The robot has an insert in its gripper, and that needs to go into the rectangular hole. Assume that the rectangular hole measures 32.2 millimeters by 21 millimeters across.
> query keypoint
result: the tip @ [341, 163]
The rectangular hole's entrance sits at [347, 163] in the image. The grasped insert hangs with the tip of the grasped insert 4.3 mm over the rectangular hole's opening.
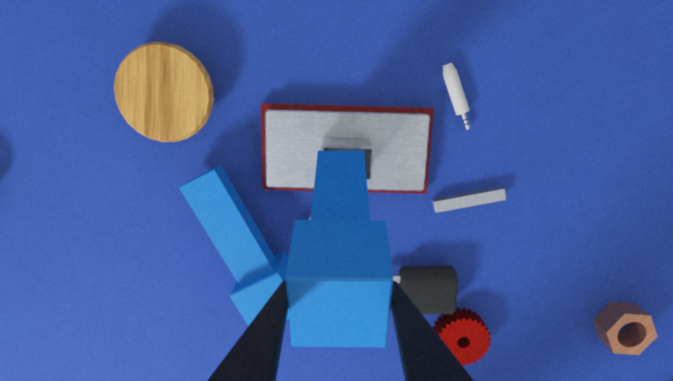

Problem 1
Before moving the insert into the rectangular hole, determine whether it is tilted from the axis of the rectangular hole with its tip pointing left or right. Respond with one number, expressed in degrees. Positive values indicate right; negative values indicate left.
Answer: 1
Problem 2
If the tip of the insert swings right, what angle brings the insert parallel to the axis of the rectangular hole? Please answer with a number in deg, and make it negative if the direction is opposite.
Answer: -1
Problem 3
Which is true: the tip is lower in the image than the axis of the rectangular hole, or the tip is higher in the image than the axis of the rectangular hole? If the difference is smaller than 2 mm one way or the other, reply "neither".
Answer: neither
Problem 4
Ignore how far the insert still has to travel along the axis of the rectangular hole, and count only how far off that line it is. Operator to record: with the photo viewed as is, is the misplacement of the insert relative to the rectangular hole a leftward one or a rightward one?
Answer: Leftward
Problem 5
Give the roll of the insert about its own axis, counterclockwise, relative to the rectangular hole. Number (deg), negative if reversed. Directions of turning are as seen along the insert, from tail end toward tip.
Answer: 2
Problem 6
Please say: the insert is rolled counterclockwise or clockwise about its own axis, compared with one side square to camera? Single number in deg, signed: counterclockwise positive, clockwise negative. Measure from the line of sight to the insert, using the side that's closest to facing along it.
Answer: 0
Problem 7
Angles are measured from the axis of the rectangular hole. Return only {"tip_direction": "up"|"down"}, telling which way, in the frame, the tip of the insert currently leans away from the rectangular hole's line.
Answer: {"tip_direction": "up"}
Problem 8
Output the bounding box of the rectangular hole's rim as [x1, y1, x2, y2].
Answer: [323, 147, 371, 179]
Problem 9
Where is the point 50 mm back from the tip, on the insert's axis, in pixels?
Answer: [340, 207]
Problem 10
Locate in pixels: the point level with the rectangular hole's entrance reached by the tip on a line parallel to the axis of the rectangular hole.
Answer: [340, 162]
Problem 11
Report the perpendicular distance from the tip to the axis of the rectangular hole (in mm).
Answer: 4.4 mm
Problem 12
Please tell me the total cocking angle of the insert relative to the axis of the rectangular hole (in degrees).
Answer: 18°
